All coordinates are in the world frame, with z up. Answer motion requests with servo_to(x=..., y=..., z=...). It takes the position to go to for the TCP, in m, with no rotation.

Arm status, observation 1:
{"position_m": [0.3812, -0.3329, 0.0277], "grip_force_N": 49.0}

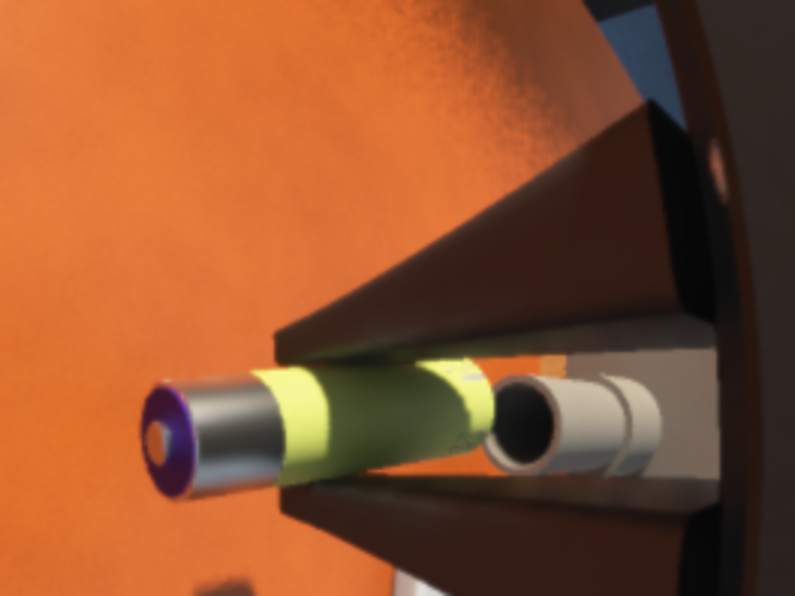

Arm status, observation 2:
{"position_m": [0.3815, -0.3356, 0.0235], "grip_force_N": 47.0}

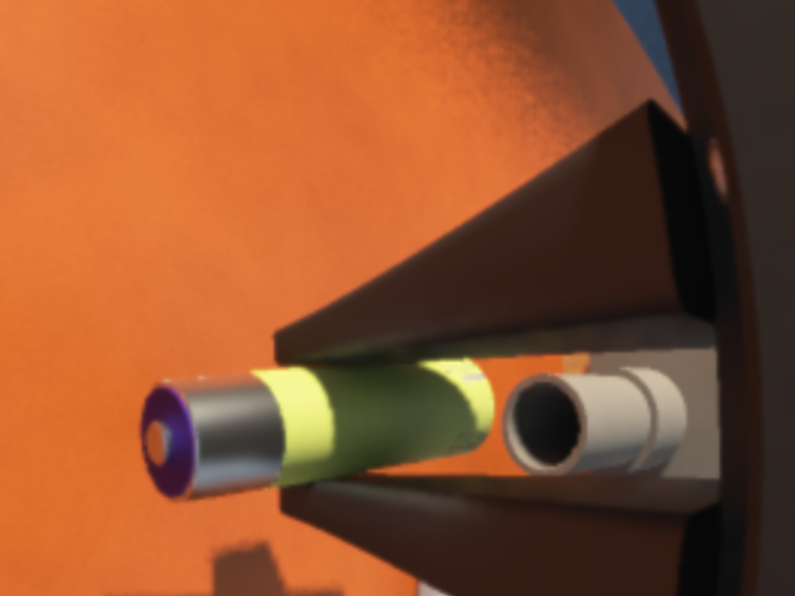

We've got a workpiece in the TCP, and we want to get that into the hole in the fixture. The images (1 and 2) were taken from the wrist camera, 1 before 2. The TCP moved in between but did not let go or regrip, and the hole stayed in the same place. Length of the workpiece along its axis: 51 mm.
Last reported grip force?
47.0 N
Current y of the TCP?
-0.3356 m
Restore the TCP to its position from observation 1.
servo_to(x=0.3812, y=-0.3329, z=0.0277)
